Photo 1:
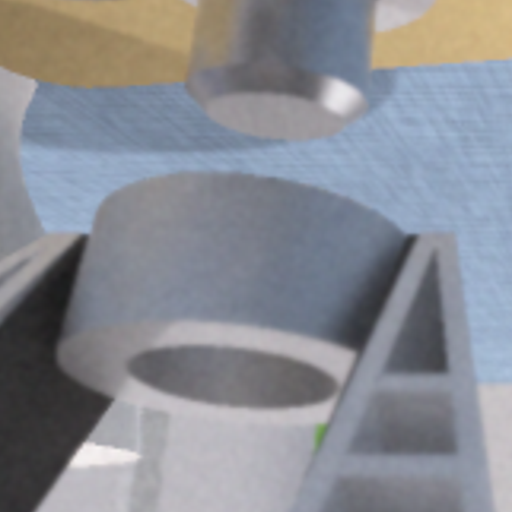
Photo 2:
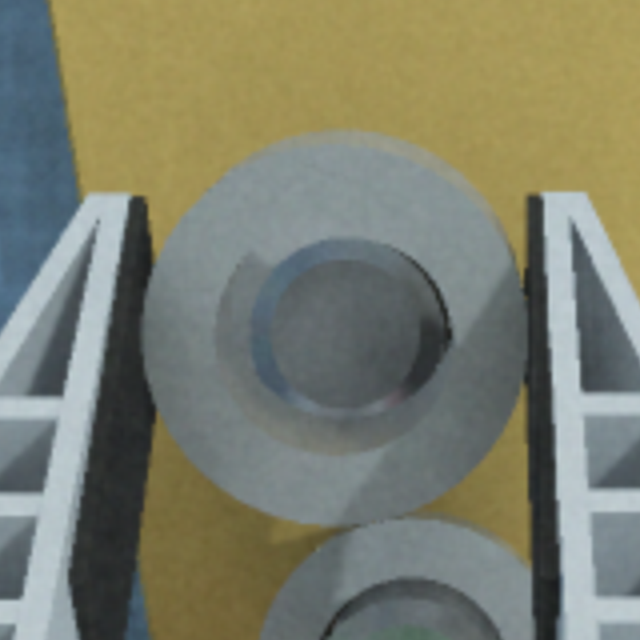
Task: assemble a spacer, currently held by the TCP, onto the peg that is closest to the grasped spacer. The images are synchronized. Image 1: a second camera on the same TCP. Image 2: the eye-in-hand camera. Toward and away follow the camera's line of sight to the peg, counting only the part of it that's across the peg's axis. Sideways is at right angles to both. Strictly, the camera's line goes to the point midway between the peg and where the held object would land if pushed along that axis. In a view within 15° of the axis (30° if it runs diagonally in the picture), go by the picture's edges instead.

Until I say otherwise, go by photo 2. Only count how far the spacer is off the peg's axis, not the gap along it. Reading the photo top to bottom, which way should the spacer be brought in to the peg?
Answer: Toward the bottom

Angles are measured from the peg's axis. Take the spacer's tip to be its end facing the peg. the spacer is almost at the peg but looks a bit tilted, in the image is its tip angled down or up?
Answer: its tip is angled up.

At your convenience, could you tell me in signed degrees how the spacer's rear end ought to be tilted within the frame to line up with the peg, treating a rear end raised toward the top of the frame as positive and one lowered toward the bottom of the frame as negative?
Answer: +11°
